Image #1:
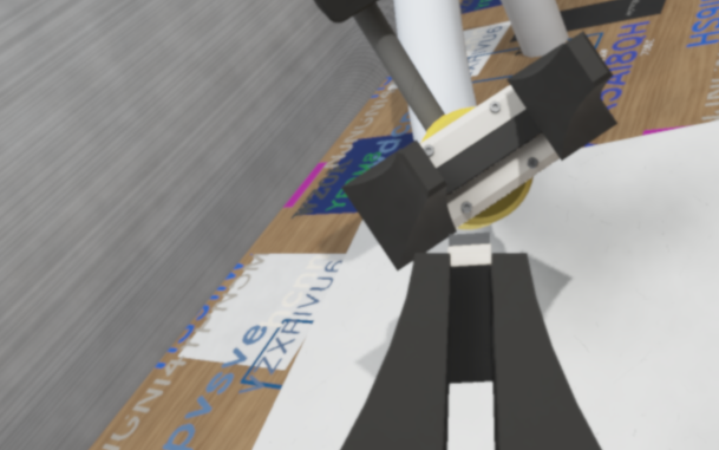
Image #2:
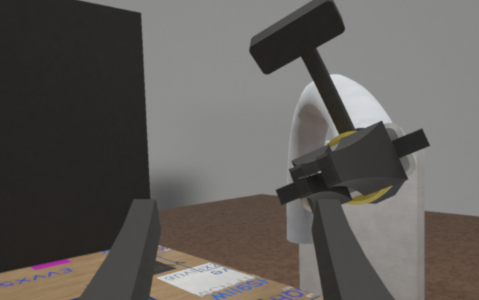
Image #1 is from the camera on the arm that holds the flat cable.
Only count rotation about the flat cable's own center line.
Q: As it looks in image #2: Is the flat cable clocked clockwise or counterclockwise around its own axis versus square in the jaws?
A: Clockwise
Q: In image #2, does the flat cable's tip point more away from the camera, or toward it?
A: Toward
